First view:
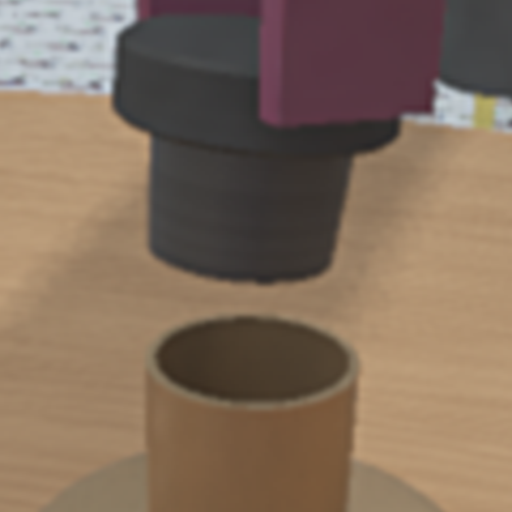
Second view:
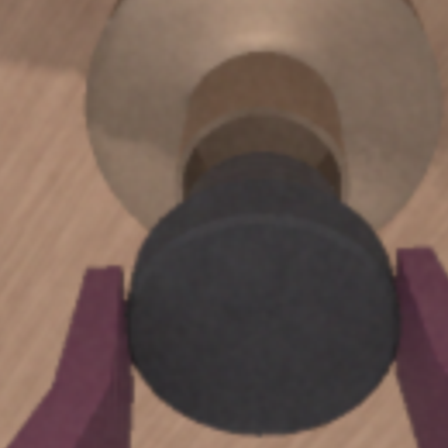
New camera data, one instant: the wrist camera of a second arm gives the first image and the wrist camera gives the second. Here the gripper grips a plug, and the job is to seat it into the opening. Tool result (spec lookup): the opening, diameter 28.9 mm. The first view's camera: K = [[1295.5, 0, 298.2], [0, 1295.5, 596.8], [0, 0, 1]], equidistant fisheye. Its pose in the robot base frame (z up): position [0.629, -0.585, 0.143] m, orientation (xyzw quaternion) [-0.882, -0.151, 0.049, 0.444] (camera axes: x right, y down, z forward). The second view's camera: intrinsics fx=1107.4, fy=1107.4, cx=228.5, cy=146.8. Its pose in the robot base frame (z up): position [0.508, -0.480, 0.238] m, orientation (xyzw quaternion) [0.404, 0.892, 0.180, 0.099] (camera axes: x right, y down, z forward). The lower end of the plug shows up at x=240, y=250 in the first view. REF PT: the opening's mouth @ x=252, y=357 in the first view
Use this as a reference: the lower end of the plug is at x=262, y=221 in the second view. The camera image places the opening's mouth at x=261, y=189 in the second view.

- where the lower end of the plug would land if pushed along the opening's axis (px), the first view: x=237, y=358
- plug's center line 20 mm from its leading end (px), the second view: x=262, y=293
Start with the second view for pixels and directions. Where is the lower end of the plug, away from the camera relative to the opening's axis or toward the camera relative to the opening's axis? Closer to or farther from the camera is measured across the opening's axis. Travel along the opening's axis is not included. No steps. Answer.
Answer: toward
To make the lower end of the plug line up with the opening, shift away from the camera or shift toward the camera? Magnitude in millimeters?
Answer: 2.3 mm away
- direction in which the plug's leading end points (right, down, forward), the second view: [0.03, -0.47, 0.88]
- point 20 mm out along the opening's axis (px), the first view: x=257, y=230
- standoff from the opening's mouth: 17.3 mm
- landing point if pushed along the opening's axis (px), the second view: x=262, y=177
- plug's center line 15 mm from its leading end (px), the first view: x=251, y=148
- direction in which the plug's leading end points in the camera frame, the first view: [-0.12, 0.81, 0.57]
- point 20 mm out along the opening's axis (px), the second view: x=261, y=242
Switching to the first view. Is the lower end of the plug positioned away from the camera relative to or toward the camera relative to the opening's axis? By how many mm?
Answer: 0.7 mm toward
